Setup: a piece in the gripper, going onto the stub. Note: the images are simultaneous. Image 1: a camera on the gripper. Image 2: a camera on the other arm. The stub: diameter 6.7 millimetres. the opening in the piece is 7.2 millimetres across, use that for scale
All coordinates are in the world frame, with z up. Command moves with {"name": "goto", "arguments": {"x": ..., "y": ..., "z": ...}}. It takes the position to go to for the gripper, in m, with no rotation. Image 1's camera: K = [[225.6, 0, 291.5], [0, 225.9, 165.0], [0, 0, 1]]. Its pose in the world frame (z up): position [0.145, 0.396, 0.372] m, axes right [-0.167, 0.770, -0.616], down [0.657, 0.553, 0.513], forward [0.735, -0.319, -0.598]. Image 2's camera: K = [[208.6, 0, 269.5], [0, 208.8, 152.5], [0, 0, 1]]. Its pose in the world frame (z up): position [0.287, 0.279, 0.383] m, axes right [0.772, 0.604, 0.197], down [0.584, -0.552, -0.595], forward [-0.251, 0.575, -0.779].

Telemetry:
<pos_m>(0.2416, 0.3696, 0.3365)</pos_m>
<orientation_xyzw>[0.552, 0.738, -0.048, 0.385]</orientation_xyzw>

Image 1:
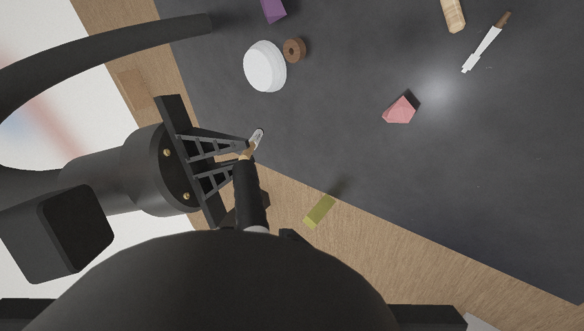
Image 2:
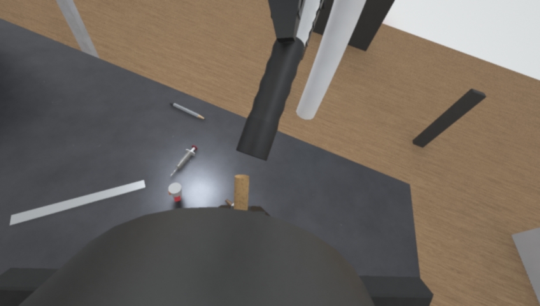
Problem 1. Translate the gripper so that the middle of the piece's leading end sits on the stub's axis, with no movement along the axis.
{"name": "goto", "arguments": {"x": 0.2389, "y": 0.3667, "z": 0.3367}}
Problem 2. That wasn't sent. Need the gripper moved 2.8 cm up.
{"name": "goto", "arguments": {"x": 0.2416, "y": 0.3696, "z": 0.3645}}
